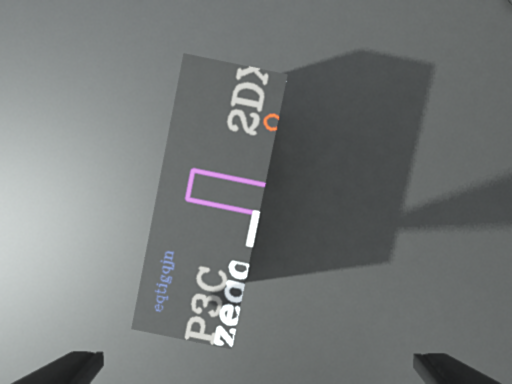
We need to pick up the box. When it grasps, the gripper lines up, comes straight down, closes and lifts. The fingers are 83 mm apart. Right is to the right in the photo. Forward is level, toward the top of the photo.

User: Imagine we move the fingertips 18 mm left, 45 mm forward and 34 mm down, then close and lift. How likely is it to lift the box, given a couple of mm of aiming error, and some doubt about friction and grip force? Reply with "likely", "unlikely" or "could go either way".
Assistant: could go either way

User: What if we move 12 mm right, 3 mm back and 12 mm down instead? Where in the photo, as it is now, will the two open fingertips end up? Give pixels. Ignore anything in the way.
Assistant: (158, 351) and (438, 352)

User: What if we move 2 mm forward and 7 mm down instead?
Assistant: (112, 341) and (404, 342)

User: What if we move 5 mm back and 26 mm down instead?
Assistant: (133, 338) and (383, 340)
